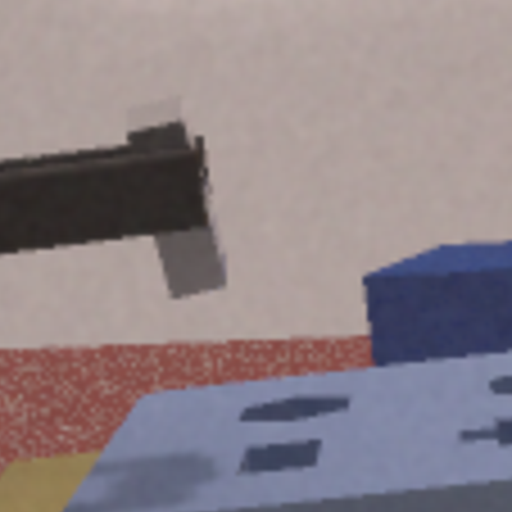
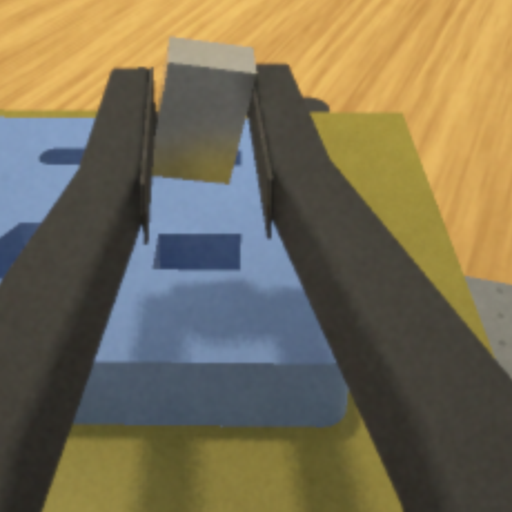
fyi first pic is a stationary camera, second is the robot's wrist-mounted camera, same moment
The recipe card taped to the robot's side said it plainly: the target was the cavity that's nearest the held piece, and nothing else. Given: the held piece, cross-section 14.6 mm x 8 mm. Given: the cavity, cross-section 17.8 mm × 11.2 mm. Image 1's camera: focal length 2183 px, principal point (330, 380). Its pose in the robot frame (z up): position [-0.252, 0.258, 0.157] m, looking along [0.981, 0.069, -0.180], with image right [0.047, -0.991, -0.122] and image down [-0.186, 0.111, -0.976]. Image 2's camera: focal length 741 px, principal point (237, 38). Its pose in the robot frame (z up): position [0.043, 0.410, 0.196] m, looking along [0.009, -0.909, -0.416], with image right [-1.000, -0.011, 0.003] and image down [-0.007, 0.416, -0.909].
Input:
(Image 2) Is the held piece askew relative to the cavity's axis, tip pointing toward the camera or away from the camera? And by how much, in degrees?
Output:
7° away

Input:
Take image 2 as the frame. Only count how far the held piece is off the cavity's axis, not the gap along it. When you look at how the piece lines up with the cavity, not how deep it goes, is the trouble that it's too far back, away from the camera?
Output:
No

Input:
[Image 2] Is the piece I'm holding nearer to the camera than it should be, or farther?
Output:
It's nearer than it should be.

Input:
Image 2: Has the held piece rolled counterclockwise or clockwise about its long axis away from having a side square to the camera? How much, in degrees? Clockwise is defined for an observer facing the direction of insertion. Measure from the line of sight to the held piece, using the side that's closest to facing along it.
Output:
8° counterclockwise

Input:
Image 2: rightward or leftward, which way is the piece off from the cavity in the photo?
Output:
leftward

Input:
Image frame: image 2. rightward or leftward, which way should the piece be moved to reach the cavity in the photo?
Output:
rightward

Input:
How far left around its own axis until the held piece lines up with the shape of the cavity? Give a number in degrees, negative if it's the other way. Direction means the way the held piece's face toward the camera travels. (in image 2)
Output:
+5

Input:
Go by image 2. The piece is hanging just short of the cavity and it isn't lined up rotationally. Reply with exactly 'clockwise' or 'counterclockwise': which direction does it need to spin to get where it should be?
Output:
clockwise
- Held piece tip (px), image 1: (199, 277)
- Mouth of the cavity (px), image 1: (280, 456)
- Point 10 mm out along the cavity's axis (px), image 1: (271, 388)
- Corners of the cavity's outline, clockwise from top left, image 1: (246, 447), (322, 439), (315, 466), (236, 475)
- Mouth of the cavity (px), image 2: (198, 251)
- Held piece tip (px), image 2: (189, 165)
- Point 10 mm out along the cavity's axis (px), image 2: (197, 212)
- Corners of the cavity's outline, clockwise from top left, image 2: (158, 233), (241, 234), (240, 270), (152, 269)
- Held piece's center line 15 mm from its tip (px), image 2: (202, 99)
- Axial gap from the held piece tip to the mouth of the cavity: 27 mm
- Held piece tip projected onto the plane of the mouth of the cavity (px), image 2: (192, 279)
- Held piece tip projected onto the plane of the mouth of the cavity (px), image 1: (224, 461)

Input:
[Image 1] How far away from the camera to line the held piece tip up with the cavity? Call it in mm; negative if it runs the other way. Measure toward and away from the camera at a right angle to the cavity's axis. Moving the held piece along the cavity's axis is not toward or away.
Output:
-2

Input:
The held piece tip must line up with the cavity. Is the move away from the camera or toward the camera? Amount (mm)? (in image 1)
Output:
2 mm toward
